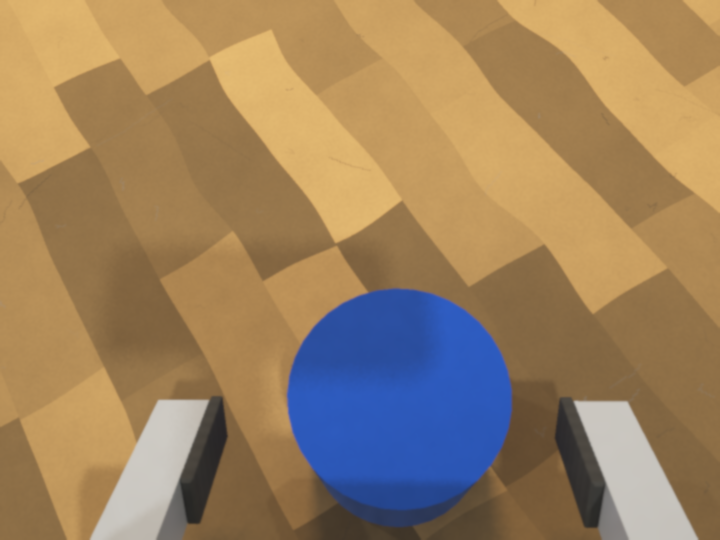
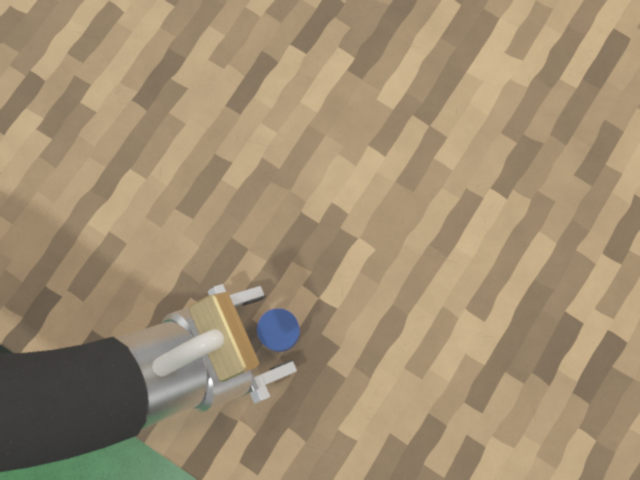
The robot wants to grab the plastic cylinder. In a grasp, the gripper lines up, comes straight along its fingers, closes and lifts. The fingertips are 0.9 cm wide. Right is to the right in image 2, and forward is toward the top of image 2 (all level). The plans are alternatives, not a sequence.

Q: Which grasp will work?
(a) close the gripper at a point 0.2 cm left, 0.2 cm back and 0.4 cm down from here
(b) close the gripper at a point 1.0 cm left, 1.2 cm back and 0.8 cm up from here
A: (a)

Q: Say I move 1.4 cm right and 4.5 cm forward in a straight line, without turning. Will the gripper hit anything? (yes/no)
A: yes

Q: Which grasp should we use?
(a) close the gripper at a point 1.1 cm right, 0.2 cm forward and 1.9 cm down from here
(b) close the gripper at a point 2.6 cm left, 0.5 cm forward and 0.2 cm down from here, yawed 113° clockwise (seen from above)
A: (a)

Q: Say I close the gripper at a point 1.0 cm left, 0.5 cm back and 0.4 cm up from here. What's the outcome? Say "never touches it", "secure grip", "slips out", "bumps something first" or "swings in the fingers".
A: slips out

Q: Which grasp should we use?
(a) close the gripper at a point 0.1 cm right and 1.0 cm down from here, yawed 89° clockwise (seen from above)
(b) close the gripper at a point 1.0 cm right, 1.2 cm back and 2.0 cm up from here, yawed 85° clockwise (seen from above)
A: (a)

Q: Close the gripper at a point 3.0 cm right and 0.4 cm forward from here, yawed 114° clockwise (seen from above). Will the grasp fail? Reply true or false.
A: true
